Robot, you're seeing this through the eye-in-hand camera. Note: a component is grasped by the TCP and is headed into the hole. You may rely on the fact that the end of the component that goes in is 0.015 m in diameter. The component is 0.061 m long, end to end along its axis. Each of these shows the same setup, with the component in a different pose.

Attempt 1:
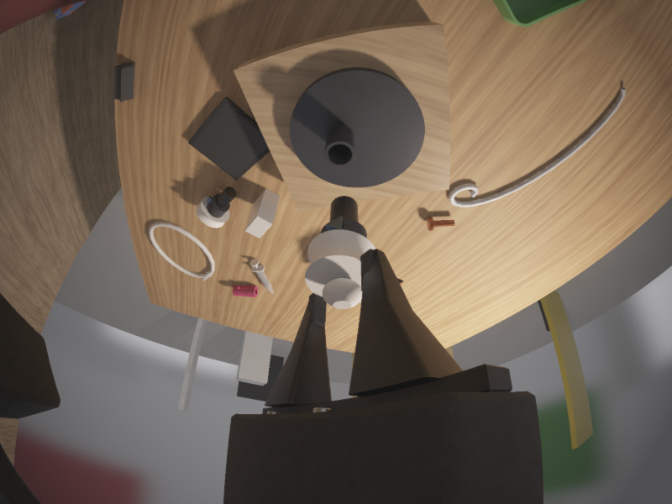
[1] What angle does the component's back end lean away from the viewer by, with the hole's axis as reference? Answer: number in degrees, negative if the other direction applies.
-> 0.3
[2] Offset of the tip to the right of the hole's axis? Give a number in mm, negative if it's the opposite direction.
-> 3
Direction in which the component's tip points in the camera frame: [0.03, -0.80, 0.60]

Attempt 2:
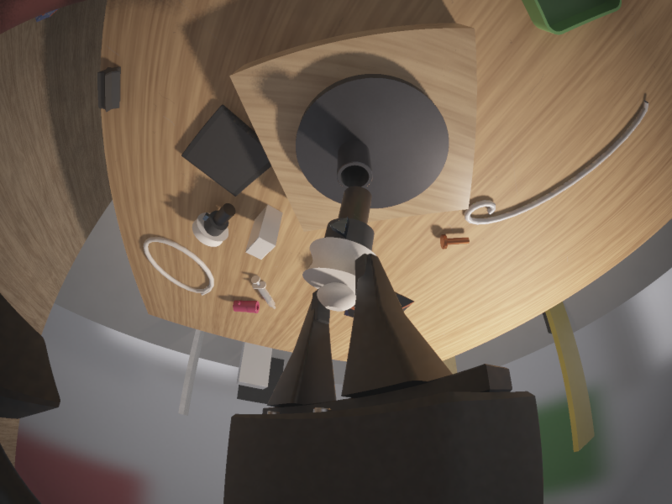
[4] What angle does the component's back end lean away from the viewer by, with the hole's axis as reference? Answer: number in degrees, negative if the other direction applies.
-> 13.8
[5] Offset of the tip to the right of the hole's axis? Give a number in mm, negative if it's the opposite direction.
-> 1
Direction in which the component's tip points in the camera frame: [0.20, -0.91, 0.37]

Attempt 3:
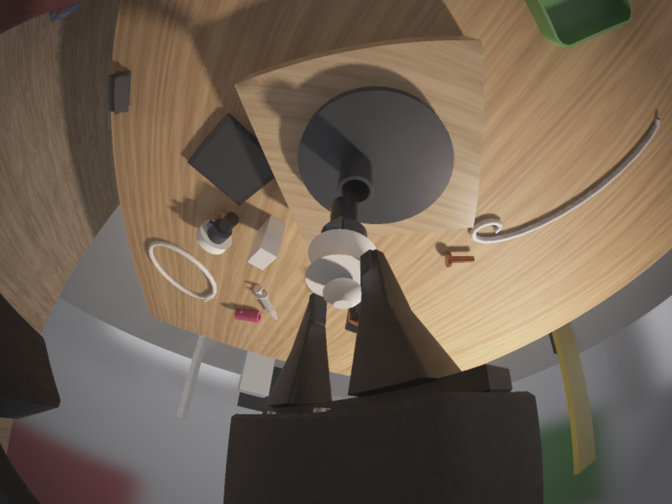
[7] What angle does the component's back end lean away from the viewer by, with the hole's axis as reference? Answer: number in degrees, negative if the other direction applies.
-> 2.5
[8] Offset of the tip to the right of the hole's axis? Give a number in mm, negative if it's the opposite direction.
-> -6
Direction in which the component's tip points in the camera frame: [0.03, -0.79, 0.61]

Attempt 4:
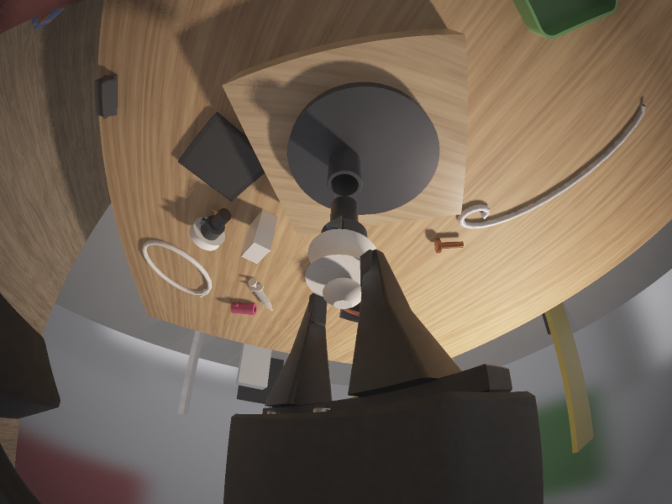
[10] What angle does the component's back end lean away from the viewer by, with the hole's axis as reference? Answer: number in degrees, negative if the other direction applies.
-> 0.0
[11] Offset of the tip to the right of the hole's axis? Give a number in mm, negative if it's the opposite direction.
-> 0
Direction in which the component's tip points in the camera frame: [0.03, -0.79, 0.61]

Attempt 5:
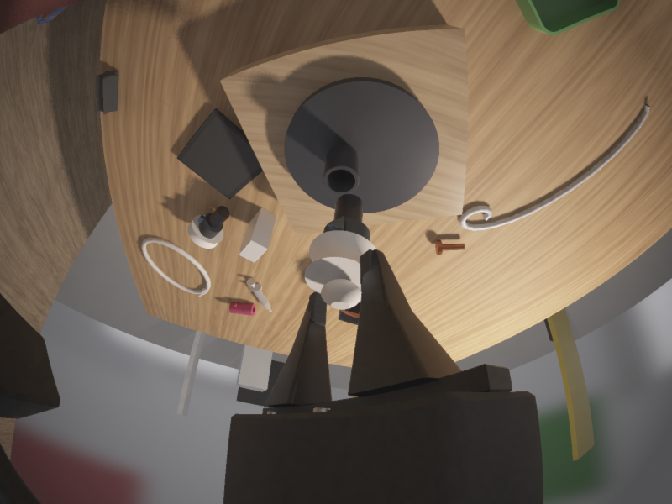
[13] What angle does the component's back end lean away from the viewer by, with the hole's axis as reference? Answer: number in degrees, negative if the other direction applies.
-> 3.5
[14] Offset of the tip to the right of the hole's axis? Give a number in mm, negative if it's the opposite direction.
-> 5
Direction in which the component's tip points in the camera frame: [0.10, -0.82, 0.57]

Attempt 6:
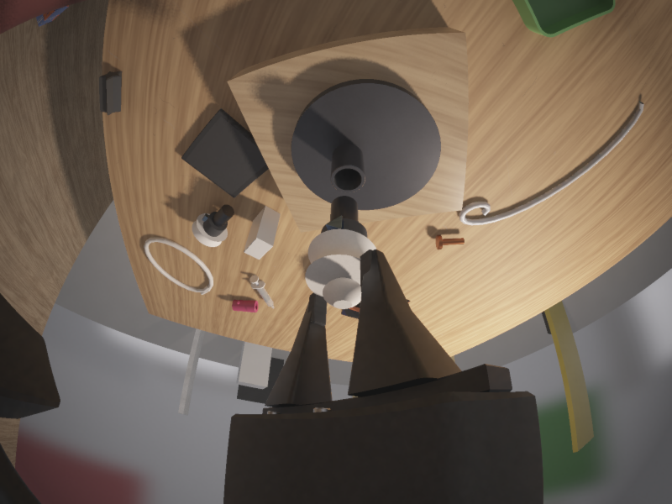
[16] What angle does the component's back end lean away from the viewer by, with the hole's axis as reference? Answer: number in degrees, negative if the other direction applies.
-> 0.0
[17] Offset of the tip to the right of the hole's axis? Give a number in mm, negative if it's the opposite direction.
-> -2
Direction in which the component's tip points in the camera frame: [0.03, -0.79, 0.61]
